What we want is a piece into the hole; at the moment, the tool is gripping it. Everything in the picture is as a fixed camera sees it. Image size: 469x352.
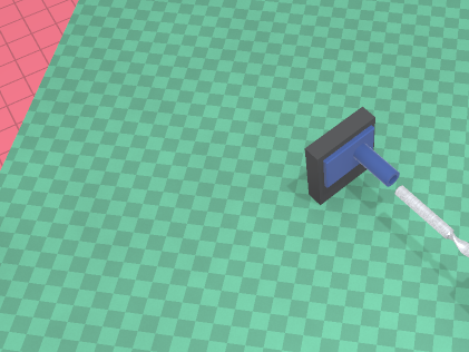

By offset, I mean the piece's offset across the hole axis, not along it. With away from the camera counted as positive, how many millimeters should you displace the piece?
2 mm
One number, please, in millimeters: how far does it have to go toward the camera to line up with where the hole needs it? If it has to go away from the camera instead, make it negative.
-2 mm
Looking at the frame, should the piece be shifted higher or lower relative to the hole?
Higher
